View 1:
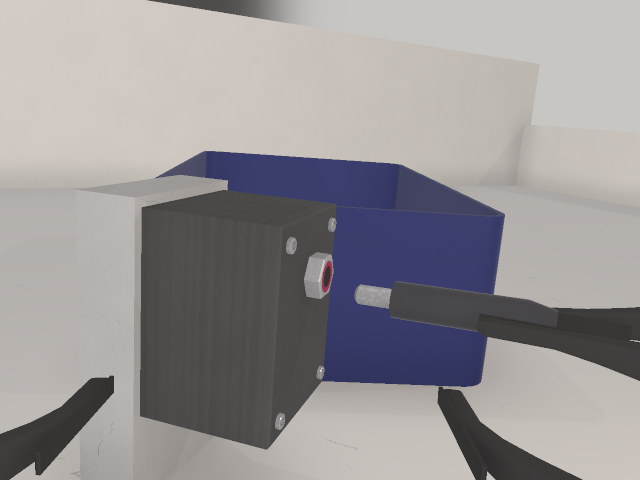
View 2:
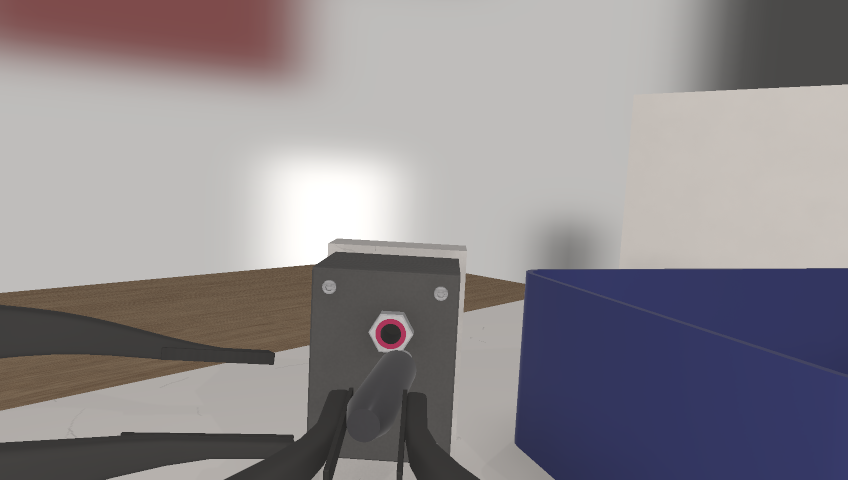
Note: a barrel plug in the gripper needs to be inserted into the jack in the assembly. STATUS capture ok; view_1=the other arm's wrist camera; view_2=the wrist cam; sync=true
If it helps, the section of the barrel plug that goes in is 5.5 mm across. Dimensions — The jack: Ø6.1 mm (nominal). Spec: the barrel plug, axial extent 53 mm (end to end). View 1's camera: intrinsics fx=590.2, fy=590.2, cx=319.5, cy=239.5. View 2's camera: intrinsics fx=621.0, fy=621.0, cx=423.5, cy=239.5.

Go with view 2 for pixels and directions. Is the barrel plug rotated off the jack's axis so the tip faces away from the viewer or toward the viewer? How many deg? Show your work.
Tip at (403, 359)
50 mm back along its center line: (366, 420)
If it were straight, that would be at (384, 432)
The difference has a component of 5.7 px toward the viewer
At about 4.85 px/mm, that's 5.7 / 4.85 = 1.2 mm
Its tail end leans asin(1.2 / 50) = 1° that way, so its tip points away from the viewer
Answer: Away, 1°

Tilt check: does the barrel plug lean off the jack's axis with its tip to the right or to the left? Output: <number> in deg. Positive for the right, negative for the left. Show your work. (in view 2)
Tip at (403, 359)
50 mm back along its center line: (366, 420)
If it were straight, that would be at (384, 432)
The difference has a component of 21.1 px to the left
At about 5.05 px/mm, that's 21.1 / 5.05 = 4.2 mm
Its tail end leans asin(4.2 / 50) = 5° that way, so its tip points to the right
Answer: +5

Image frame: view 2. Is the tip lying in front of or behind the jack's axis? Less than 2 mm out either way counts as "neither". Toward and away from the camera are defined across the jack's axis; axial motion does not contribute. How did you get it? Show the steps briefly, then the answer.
View 2: tip at (403, 359), jack at (390, 334)
View 1: tip at (356, 293), jack at (327, 276)
Let g be the gap along the axis, d the offset away from view 2's camera, and s the offset to the right in view 2
s ≈ 5.5 mm
In view 2 it looks 5.3 mm out along the axis: 0.26 g + 0.96 d - 0.05 s = 5.3
In view 1 it looks 9.1 mm out along the axis: 0.96 g + 0.01 d + 0.28 s = 9.1
Solving: g = 7.8 mm, d = 3.7 mm
Answer: Behind
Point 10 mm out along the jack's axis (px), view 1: (361, 282)
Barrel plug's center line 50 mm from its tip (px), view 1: (545, 322)
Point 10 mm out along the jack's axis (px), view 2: (387, 343)
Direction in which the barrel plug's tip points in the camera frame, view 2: [0.11, -0.05, 0.99]
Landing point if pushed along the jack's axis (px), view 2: (405, 351)
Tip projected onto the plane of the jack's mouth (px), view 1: (330, 289)
